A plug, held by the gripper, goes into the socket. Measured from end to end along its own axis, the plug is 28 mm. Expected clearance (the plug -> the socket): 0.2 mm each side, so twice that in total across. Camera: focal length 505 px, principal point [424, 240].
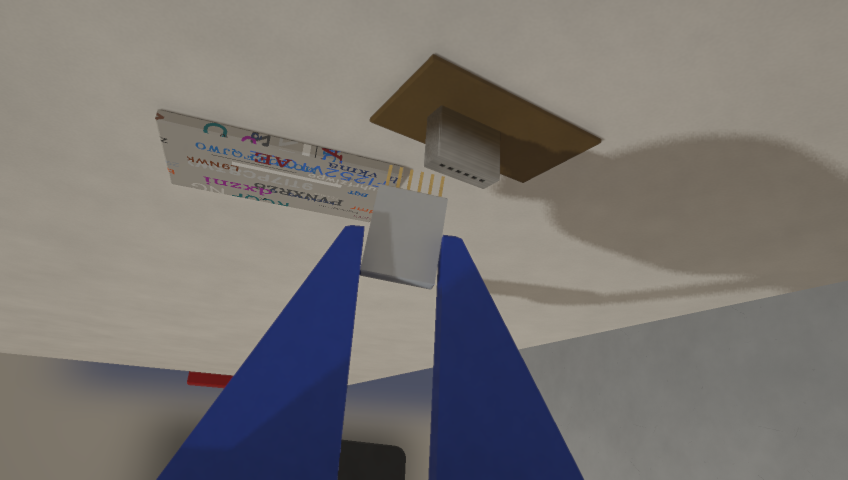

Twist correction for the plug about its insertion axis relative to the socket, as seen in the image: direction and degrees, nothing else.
clockwise 25°

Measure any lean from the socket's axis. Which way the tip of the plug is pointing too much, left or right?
It points too much to the right.

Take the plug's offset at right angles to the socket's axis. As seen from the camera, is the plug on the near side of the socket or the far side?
near

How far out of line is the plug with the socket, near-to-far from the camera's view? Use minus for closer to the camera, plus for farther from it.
-9.0 mm

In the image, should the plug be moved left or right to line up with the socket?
Right

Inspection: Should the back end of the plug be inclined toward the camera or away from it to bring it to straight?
The back end should be inclined 3° away from the camera.

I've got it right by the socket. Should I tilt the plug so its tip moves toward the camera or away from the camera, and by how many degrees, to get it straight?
Tip toward the camera, 3°
